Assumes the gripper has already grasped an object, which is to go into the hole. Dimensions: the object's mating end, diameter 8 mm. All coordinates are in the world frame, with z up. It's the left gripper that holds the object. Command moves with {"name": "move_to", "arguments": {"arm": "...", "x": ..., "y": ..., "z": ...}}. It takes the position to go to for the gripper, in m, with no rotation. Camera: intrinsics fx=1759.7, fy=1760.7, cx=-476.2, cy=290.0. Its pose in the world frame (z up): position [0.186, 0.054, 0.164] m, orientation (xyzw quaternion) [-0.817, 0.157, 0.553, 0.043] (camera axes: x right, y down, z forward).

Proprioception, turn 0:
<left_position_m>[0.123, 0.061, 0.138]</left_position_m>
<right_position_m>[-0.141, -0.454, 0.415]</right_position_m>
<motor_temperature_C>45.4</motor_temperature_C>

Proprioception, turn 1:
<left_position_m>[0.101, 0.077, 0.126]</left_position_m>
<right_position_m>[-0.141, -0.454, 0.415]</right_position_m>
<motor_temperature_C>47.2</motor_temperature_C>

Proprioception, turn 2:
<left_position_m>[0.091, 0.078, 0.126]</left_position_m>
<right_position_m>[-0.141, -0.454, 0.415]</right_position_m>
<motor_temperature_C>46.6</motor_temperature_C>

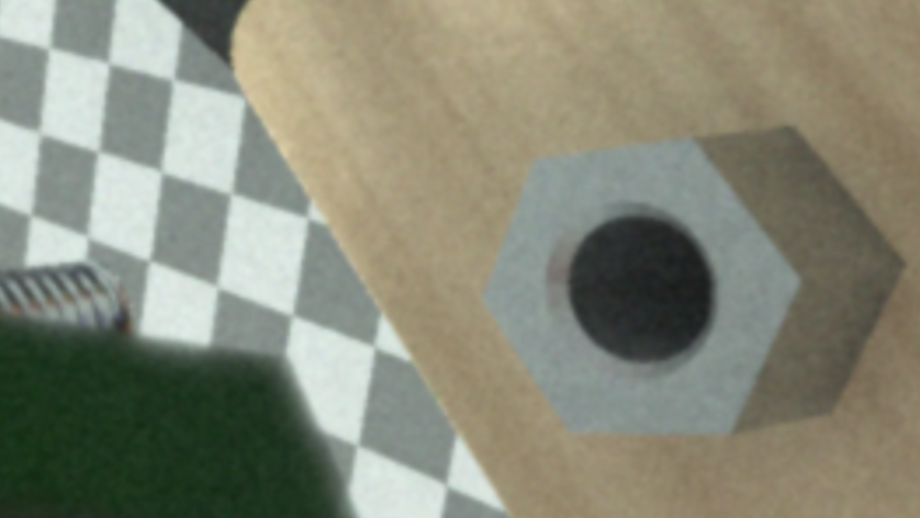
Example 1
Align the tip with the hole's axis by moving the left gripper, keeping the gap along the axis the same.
{"name": "move_to", "arguments": {"arm": "left", "x": 0.107, "y": 0.072, "z": 0.126}}
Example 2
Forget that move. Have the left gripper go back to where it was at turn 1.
{"name": "move_to", "arguments": {"arm": "left", "x": 0.101, "y": 0.077, "z": 0.126}}
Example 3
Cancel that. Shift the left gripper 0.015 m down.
{"name": "move_to", "arguments": {"arm": "left", "x": 0.091, "y": 0.078, "z": 0.111}}
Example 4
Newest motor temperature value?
46.6 C
